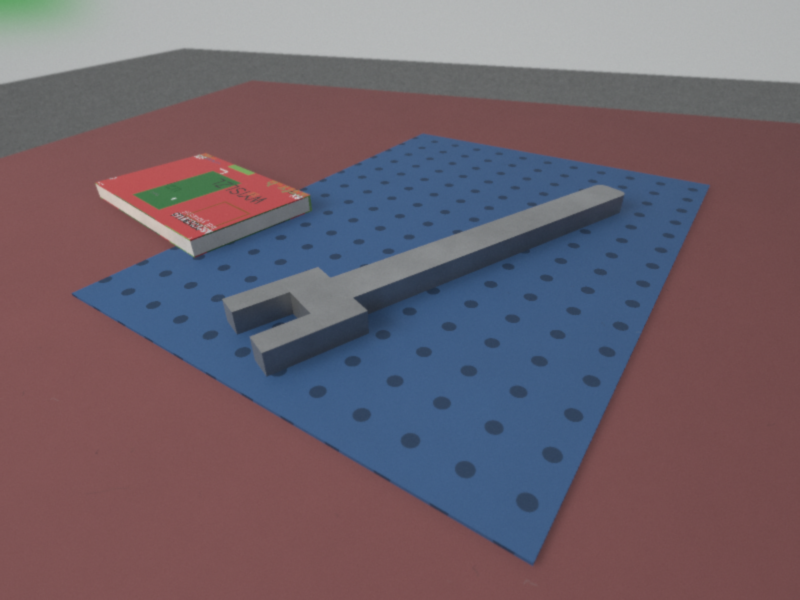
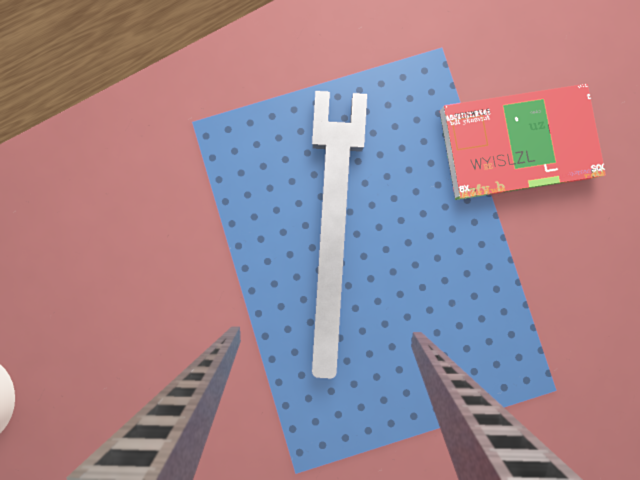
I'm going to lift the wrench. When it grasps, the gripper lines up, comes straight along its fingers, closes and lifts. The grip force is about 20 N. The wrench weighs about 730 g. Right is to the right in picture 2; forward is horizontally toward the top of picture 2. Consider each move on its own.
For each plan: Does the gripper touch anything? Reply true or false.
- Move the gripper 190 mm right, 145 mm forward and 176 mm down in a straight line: true
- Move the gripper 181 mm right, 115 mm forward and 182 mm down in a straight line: true
